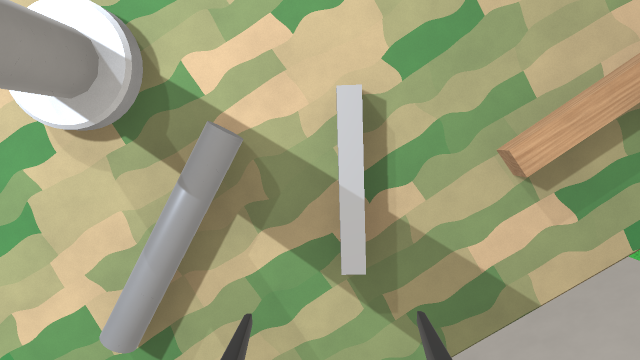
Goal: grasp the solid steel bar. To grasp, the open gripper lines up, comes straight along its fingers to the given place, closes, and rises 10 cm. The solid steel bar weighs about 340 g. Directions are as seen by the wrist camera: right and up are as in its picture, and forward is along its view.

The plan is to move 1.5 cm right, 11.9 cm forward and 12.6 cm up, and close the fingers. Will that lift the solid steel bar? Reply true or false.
false

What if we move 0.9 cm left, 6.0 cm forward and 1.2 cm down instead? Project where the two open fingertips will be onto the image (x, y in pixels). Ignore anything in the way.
(252, 303) and (371, 302)

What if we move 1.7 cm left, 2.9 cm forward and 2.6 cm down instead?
(224, 356) and (363, 354)
